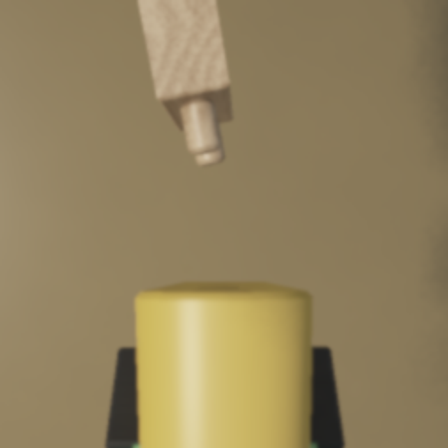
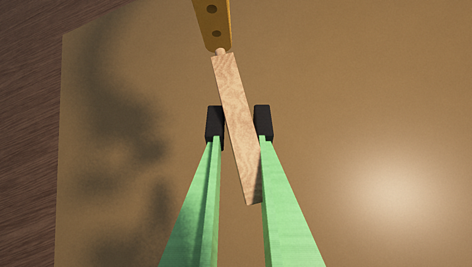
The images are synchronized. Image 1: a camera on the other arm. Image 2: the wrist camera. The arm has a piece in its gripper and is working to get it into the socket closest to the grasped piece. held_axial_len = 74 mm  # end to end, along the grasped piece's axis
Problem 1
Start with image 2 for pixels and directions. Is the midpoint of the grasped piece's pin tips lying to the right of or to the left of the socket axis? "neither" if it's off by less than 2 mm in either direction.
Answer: Right
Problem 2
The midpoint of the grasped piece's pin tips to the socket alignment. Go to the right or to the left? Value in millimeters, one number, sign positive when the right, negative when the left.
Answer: -3
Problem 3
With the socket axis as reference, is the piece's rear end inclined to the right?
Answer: Yes
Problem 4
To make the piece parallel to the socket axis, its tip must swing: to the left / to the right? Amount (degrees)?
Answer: Right, 10 degrees
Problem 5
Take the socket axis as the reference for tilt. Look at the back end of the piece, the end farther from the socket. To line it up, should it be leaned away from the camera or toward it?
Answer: Away
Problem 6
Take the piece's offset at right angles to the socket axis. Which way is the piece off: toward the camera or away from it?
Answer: Away from the camera, 5 mm.
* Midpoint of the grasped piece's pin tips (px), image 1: (209, 158)
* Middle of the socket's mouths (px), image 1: (222, 283)
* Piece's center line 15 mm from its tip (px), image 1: (191, 61)
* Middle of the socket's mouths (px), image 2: (214, 22)
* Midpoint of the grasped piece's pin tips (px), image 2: (221, 61)
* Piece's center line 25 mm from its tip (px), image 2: (231, 102)
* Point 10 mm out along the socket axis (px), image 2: (215, 38)
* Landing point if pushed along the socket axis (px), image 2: (219, 29)
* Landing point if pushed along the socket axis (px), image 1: (210, 282)
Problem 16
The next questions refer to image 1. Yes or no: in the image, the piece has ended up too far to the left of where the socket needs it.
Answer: Yes
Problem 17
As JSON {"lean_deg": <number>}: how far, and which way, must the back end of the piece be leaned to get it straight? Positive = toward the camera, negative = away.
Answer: {"lean_deg": -3}
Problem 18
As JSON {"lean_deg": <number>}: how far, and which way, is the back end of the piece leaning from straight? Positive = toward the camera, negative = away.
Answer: {"lean_deg": 3}
